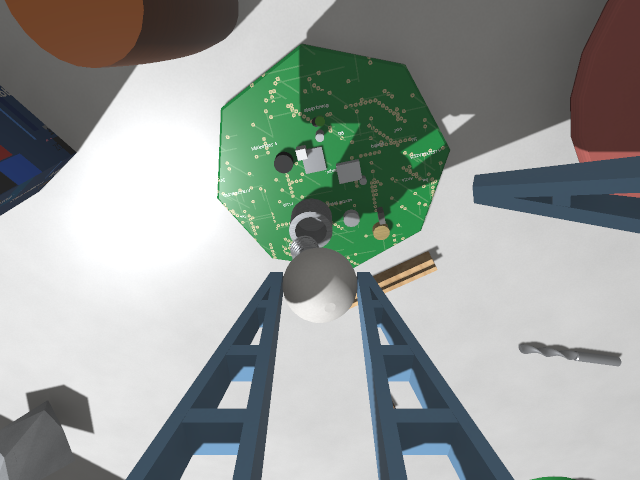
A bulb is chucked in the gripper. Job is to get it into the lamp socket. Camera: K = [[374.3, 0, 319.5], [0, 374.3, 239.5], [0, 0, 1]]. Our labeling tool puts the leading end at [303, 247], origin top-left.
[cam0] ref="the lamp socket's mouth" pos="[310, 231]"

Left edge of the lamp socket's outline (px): [295, 230]
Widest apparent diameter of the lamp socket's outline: 32 px
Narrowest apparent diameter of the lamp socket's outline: 27 px
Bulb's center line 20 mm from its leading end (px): [314, 273]
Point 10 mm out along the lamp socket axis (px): [310, 243]
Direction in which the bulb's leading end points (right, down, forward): [-0.25, -0.47, 0.85]
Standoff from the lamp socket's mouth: 6.1 mm
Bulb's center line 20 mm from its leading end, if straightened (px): [301, 275]
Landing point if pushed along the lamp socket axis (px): [304, 240]
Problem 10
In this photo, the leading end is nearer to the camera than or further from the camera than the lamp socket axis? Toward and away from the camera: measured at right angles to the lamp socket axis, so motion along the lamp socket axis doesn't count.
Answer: Further
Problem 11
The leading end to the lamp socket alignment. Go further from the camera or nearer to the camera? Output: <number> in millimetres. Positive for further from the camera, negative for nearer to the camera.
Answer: -4.6
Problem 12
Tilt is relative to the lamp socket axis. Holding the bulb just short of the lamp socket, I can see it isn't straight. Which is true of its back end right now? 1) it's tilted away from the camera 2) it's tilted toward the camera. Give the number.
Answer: 2
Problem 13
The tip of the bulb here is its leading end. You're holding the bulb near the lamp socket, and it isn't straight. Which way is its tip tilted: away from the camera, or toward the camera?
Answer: away
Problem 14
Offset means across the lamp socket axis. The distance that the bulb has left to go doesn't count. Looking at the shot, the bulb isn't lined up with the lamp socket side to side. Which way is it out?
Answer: Left
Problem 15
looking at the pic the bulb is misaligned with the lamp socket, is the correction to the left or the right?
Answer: to the right
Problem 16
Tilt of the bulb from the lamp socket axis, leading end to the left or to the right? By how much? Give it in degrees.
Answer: 14° left
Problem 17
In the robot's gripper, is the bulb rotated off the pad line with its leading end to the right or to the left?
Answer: Left
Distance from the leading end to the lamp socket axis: 5.3 mm
